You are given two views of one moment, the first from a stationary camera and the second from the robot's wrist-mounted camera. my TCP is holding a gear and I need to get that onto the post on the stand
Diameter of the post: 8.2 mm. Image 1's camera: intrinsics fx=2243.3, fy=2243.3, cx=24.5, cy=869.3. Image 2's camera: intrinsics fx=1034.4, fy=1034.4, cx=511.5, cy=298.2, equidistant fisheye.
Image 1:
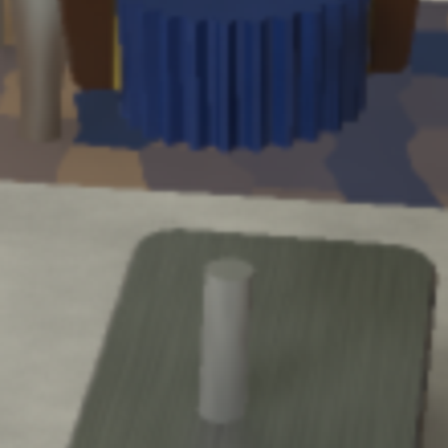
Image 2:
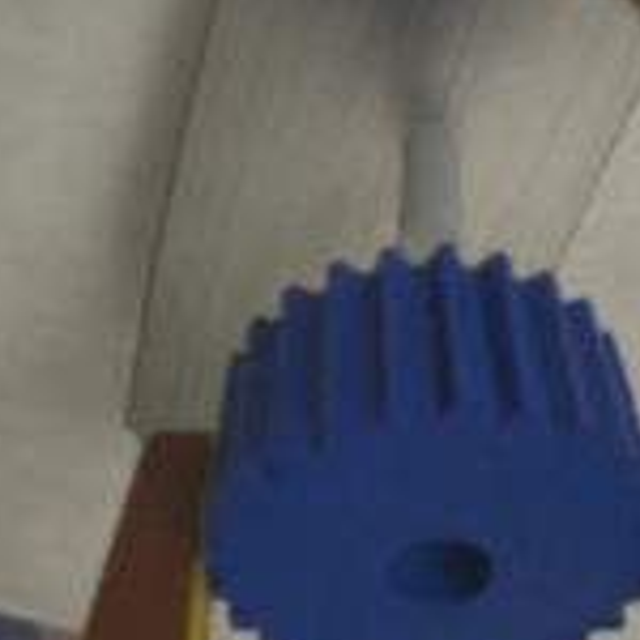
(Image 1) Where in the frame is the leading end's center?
(242, 104)
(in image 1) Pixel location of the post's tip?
(229, 269)
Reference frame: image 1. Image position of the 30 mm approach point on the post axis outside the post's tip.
(239, 95)
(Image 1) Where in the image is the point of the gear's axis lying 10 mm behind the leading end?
(242, 42)
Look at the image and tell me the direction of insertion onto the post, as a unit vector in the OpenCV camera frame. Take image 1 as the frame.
[0.01, 0.76, 0.65]
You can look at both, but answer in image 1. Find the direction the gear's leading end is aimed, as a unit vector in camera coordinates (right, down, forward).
[0.06, 0.77, 0.64]
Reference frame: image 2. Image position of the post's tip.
(430, 253)
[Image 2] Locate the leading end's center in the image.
(425, 412)
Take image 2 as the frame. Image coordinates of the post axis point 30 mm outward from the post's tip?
(430, 425)
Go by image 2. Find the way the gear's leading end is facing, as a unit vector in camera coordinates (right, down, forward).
[-0.12, -0.60, 0.79]
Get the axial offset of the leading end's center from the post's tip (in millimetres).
28.8
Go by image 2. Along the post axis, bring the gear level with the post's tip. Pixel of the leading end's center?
(426, 249)
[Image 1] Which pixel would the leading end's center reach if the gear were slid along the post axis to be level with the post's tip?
(233, 270)
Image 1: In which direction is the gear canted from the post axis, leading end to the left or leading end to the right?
Right
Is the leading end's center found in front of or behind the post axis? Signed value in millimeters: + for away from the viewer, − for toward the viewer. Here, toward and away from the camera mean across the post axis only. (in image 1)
-0.4
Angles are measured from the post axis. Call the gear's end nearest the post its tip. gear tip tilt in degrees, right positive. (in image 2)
-3.2
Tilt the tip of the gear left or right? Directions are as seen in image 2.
Right
